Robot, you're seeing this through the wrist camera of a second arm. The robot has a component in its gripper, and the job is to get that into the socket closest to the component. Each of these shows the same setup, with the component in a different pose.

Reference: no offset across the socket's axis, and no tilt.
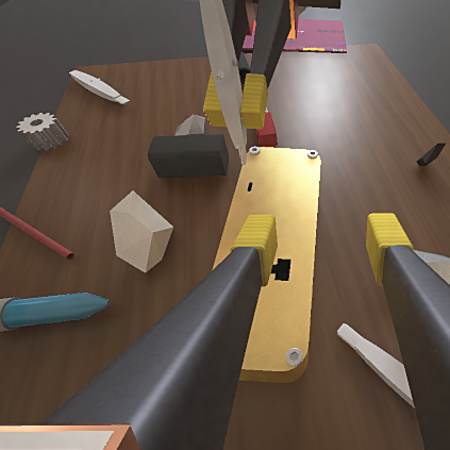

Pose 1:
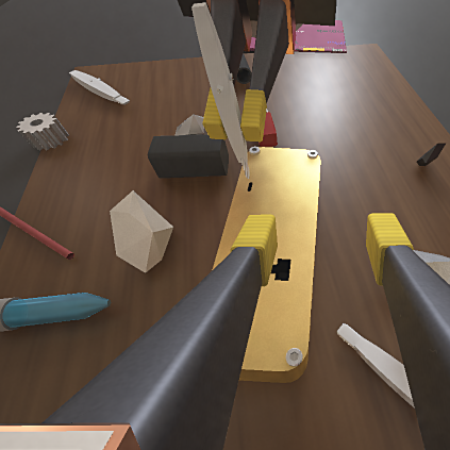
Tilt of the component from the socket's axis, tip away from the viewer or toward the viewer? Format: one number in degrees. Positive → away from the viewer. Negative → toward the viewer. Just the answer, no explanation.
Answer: -8

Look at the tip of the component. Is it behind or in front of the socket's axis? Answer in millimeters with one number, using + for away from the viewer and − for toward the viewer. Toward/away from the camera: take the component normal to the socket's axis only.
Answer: -2

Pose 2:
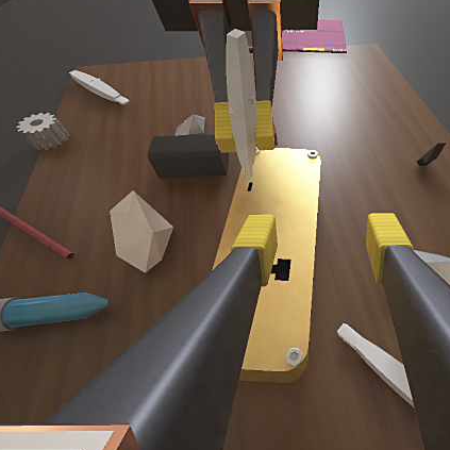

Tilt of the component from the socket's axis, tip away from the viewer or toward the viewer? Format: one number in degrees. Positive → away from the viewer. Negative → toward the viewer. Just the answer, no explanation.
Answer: 3

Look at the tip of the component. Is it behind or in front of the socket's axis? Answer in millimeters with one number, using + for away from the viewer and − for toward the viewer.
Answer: 2

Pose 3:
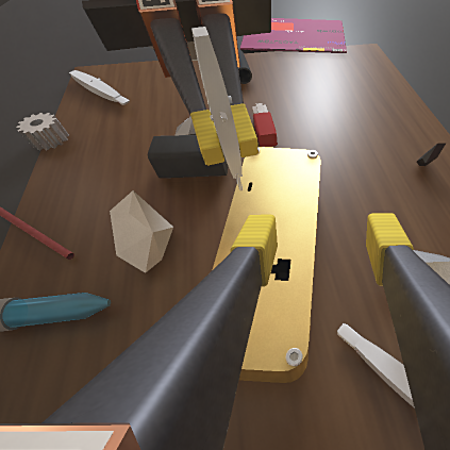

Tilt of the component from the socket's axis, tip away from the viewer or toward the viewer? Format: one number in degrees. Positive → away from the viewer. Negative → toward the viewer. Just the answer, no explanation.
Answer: 4

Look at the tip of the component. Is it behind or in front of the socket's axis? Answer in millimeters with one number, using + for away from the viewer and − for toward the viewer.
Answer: -9
